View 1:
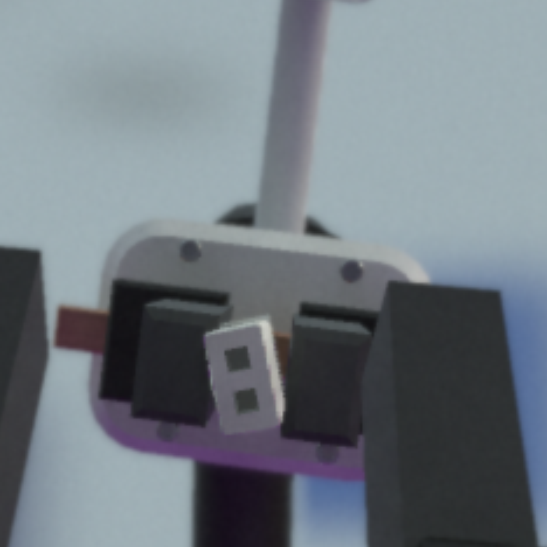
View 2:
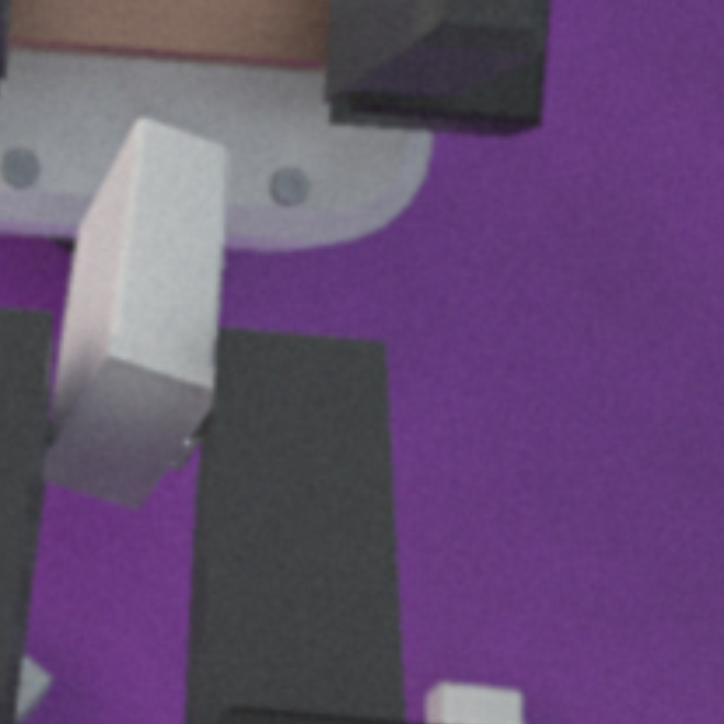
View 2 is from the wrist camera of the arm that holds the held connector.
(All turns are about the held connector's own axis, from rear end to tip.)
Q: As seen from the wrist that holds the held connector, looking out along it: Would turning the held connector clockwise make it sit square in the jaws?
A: No

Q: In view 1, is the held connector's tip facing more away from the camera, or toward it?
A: Toward

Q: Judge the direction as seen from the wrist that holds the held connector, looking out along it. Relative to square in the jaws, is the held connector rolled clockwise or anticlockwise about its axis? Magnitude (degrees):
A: Clockwise, 18.4°

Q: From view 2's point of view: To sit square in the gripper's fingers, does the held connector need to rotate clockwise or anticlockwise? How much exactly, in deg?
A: Anticlockwise, 18.4°

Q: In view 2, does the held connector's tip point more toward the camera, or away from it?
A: Away
